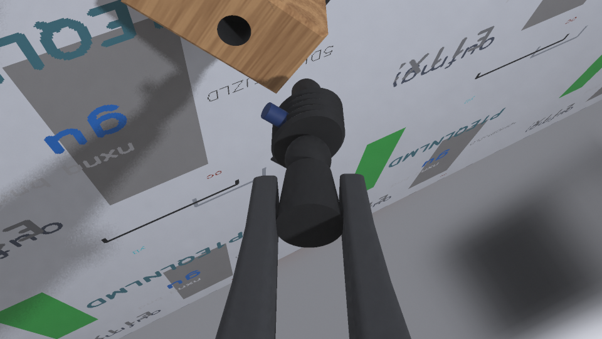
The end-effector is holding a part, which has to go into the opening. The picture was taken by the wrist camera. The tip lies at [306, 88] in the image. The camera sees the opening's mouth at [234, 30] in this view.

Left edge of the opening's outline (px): [217, 29]
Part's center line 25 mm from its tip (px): [307, 143]
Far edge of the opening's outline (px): [234, 45]
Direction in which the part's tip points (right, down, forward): [-0.01, -0.71, 0.70]
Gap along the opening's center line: 10.5 mm
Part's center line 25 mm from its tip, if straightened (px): [307, 143]
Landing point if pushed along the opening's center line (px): [305, 69]
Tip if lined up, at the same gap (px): [231, 49]

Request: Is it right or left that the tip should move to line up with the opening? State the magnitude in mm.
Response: Left, 23.1 mm

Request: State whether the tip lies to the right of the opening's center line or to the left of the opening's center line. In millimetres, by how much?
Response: Right, 23.1 mm

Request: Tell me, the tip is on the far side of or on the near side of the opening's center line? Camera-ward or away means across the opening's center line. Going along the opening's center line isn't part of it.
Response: Far side

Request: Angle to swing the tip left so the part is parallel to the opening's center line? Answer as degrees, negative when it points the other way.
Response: 0
